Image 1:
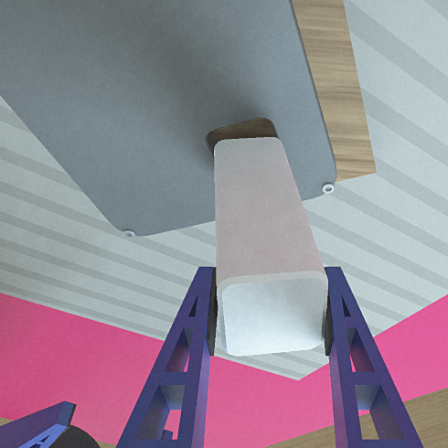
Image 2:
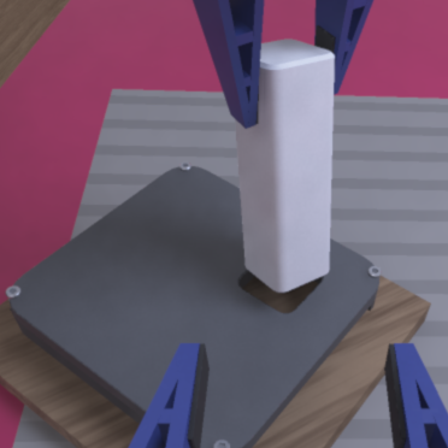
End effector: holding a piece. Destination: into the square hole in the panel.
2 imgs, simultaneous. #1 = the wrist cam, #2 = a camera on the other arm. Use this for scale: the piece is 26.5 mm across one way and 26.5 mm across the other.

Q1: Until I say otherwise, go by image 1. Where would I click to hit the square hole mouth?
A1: (247,151)

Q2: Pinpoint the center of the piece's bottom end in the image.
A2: (249,168)

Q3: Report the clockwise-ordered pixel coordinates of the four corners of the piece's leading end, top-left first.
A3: (216,141), (279,138), (279,193), (221,197)

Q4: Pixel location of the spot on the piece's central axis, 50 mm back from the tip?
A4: (261,240)

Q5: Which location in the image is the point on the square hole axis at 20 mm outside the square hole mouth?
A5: (245,185)

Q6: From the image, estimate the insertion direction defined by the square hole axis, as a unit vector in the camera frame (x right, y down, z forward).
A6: [0.00, -0.74, 0.67]

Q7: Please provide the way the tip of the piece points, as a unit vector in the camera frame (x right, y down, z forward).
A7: [-0.11, -0.54, 0.83]

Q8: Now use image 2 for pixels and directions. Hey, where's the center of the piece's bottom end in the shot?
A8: (287,269)

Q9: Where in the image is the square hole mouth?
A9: (281,278)

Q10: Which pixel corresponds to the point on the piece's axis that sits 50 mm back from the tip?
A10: (284,151)

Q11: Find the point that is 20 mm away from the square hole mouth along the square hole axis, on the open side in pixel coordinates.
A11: (282,245)

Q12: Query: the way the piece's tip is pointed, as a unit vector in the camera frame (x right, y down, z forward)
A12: [0.01, 0.81, 0.58]

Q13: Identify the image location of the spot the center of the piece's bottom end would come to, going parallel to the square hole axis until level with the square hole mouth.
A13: (286,281)

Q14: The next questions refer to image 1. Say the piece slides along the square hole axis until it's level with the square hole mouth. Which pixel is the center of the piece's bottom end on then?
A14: (249,156)

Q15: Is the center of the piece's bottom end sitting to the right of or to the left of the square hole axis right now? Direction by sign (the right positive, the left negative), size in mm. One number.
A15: +1

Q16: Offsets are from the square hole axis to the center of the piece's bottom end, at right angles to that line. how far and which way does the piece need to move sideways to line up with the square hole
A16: 1 mm left

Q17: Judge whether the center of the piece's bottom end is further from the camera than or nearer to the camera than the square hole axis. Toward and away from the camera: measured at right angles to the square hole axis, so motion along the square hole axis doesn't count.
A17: further

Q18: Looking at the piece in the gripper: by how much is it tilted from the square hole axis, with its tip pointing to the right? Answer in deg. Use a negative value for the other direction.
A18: -5.1

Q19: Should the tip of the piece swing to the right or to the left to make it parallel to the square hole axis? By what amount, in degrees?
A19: right, 5.1°

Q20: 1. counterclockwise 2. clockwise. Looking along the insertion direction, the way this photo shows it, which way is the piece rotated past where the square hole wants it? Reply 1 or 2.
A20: 2

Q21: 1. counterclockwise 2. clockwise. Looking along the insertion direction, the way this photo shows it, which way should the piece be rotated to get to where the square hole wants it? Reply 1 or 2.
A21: 1

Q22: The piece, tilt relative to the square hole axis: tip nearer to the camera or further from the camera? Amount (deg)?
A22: further, 15.2°

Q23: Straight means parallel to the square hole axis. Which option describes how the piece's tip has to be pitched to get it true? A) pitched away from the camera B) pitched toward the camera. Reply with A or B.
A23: B

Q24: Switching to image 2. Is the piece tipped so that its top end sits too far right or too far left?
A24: left

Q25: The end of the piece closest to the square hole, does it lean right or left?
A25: It leans right.

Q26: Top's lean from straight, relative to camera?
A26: 15.5° away from the camera.

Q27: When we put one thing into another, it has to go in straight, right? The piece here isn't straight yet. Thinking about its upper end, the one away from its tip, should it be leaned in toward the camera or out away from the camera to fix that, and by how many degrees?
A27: In toward the camera, 15.5 degrees.
